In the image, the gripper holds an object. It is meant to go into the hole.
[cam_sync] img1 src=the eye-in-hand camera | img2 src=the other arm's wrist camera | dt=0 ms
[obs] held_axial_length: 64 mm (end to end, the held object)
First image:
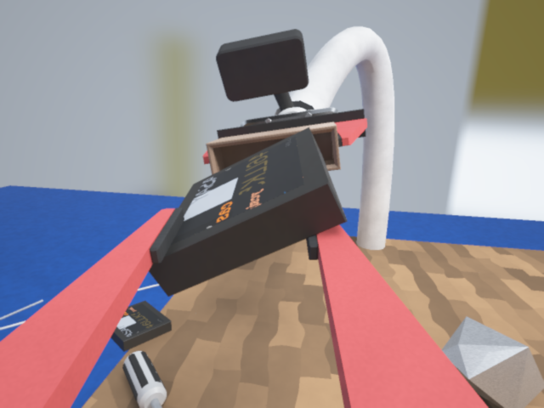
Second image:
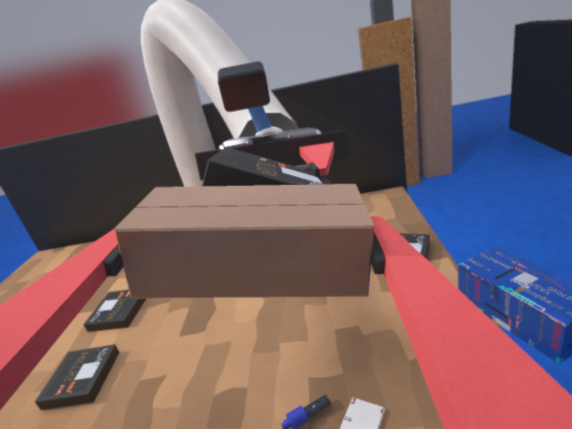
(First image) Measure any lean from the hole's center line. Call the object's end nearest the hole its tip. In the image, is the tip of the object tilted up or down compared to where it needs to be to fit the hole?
up

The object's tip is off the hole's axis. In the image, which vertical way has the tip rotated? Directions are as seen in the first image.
Up

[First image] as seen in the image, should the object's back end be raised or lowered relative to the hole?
it should be raised.

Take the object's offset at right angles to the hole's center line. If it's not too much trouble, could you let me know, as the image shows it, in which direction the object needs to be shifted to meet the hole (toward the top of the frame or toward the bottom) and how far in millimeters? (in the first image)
Toward the top of the frame, 2.2 mm

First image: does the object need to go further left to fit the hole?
no

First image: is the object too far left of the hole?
yes

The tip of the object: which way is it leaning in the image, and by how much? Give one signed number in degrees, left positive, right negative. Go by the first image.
6°

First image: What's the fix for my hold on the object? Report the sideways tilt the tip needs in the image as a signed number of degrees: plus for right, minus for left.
6°

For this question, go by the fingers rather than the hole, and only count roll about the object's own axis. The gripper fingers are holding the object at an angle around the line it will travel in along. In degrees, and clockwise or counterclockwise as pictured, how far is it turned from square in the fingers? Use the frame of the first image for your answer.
25 degrees, counterclockwise

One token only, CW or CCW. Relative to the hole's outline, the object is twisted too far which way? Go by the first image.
CCW

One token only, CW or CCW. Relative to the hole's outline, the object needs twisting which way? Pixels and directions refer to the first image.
CW

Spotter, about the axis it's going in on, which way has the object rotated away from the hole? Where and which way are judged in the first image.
Counterclockwise
